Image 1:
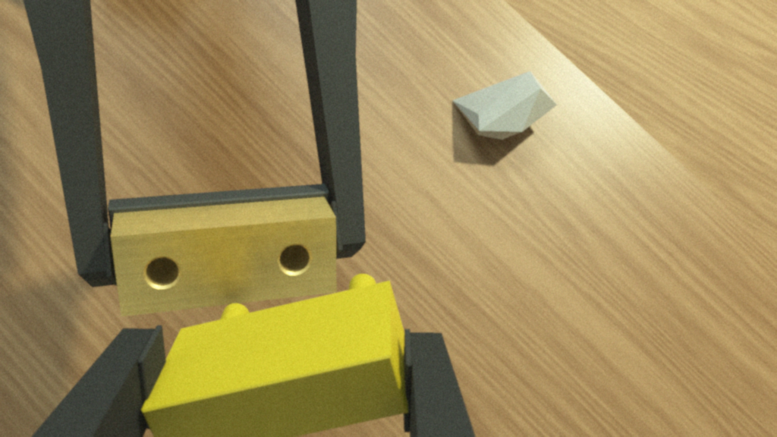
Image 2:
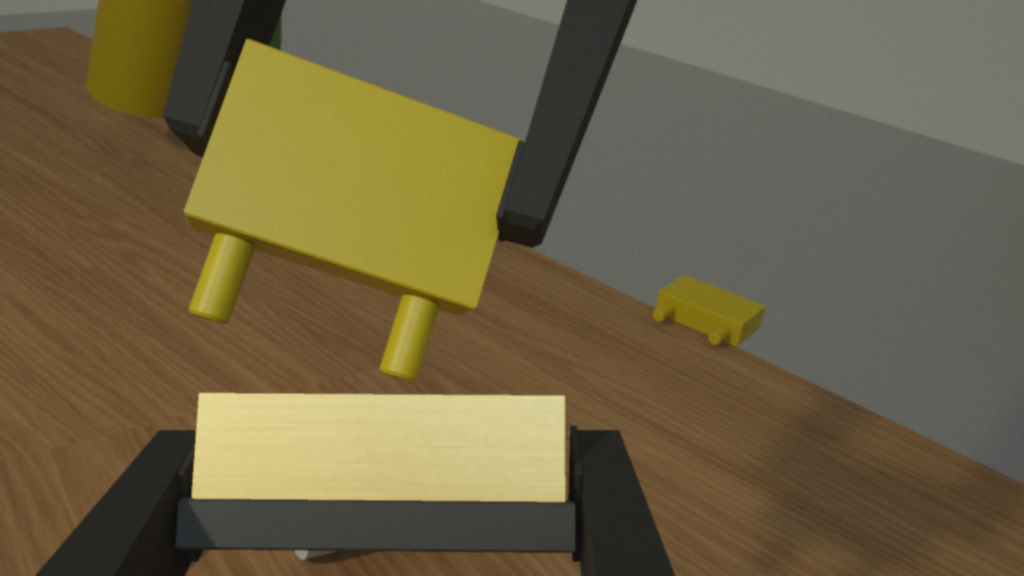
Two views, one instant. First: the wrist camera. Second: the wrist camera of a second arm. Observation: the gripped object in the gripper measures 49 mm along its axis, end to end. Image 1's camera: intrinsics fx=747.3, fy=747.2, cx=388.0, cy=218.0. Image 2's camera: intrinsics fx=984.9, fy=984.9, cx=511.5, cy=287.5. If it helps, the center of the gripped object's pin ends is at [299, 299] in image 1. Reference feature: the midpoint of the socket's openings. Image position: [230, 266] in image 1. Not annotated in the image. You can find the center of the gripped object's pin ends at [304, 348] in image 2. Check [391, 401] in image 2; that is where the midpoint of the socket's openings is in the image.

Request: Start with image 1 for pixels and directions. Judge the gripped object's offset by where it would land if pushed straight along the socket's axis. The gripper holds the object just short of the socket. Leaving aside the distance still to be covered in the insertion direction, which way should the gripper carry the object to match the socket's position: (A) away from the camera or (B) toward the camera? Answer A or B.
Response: B
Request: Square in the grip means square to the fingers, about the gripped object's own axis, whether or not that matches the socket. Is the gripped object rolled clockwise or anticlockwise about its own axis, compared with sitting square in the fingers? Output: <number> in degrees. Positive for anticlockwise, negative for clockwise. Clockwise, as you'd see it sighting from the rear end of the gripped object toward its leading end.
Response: +15
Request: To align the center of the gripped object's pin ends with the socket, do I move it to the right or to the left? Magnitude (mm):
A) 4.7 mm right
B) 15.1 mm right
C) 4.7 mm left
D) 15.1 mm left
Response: D
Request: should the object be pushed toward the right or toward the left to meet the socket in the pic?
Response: toward the left
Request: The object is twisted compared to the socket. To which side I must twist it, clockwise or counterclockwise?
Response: Clockwise
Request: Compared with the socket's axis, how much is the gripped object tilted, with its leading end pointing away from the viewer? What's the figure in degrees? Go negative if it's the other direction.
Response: +3
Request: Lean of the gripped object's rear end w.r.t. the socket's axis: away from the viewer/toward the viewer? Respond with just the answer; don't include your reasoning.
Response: Toward
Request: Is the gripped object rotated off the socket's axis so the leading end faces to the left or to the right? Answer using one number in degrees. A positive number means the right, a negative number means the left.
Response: +15
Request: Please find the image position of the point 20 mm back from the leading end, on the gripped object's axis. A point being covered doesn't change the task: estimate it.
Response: [290, 339]
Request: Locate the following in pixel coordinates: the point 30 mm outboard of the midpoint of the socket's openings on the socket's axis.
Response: [241, 320]
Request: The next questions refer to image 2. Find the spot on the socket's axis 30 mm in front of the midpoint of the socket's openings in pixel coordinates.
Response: [396, 230]
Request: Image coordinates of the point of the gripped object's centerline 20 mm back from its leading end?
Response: [338, 244]
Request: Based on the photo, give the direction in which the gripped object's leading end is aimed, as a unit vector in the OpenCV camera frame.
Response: [-0.28, 0.94, -0.19]
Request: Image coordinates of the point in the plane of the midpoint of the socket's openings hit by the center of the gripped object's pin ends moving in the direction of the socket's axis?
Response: [301, 403]
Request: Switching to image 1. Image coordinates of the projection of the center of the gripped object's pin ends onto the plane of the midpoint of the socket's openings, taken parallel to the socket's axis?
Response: [293, 283]
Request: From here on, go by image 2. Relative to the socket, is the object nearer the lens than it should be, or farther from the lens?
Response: Farther
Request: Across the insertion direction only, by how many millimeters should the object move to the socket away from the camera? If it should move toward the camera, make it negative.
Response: -10.1 mm
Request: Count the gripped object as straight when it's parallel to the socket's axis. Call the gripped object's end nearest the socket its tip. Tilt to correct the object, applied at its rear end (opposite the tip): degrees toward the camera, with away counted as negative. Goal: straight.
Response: -3°
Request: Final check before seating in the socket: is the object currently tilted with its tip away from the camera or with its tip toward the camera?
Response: It is tilted with its tip 3° away from the camera.
